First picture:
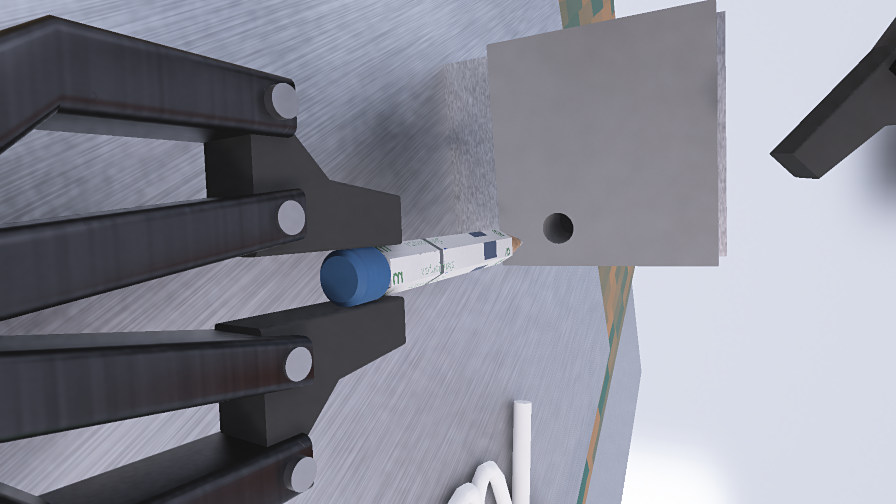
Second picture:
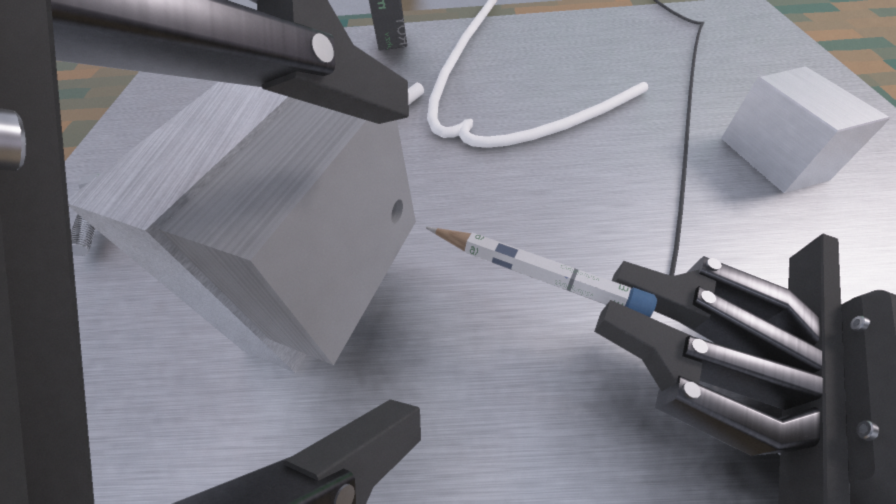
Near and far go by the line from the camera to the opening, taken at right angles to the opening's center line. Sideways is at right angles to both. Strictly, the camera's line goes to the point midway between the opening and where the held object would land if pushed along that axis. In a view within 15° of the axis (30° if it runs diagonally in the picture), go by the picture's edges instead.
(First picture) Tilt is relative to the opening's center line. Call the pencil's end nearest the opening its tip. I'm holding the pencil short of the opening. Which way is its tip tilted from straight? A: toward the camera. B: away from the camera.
B
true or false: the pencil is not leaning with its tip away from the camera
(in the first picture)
false
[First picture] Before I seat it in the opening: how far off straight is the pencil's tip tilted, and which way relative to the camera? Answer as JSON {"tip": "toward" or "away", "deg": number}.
{"tip": "away", "deg": 2}
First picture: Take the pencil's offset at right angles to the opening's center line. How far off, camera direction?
8.7 mm too far from the camera.
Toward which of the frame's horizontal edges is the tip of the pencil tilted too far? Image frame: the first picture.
Toward the bottom edge
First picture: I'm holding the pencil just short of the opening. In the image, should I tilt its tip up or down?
Up
